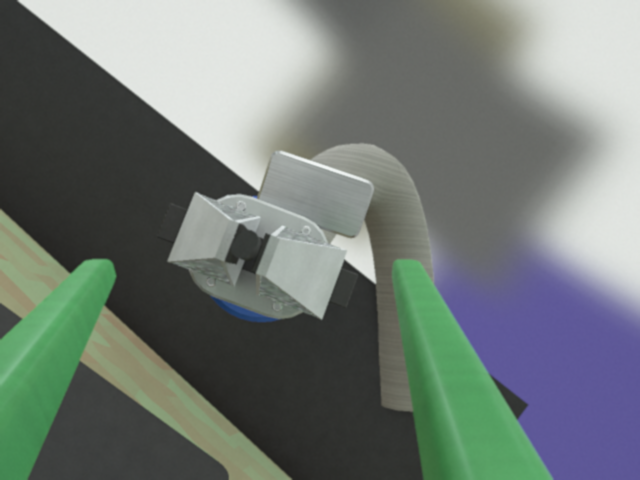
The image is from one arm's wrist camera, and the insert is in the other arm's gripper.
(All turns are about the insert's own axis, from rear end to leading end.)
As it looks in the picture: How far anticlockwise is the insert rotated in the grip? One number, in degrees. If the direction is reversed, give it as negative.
-19

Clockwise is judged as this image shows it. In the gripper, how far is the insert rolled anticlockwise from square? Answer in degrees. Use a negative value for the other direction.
-19

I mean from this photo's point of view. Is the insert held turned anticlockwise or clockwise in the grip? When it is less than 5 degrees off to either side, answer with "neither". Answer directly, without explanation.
Clockwise

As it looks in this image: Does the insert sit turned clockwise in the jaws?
Yes

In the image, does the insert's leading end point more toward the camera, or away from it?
Toward
